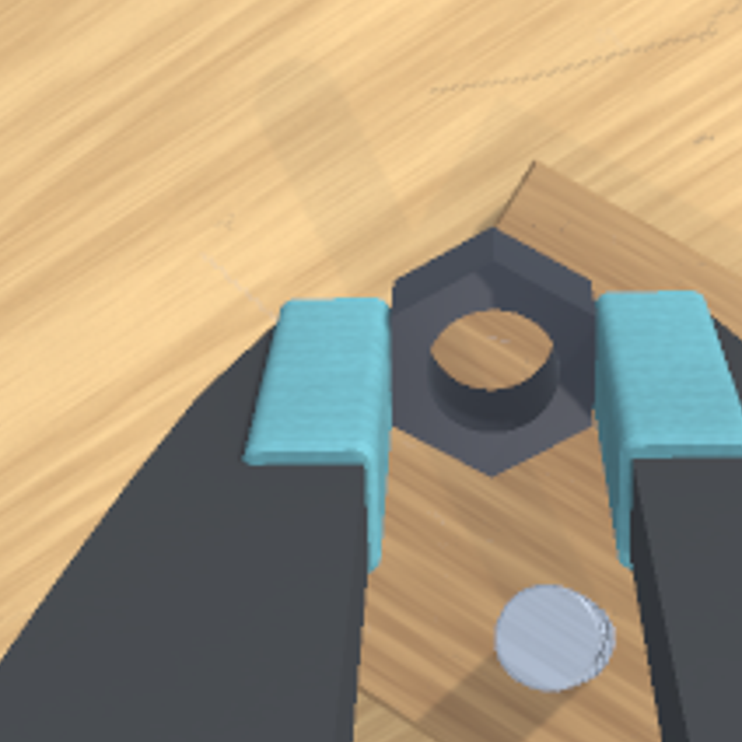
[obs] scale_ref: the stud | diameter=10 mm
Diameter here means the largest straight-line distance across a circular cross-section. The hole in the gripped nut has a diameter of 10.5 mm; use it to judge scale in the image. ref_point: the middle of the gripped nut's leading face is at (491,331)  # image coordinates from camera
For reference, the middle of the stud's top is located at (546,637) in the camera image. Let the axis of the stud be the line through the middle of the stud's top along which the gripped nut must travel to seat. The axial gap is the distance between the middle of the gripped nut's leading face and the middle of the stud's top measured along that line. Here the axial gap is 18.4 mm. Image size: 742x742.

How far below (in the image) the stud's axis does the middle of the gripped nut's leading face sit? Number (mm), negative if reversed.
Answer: -25.1

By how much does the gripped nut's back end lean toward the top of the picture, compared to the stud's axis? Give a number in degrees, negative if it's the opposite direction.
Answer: -32.3

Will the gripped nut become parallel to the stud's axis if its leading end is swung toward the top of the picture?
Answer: no

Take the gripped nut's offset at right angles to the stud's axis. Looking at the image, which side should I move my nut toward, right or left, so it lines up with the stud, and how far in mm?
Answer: Right, 3.1 mm

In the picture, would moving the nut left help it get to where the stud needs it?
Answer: No

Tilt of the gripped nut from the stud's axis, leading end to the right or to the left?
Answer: left

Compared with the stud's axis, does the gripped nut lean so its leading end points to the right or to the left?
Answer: left
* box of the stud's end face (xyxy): [494, 585, 599, 690]
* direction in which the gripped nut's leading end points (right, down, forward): [0.04, -0.44, 0.90]
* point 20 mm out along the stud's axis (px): (529,636)
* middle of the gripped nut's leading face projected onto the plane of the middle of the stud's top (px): (511,366)
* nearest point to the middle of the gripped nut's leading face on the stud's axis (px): (530,636)
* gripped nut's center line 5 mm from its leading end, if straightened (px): (484,320)
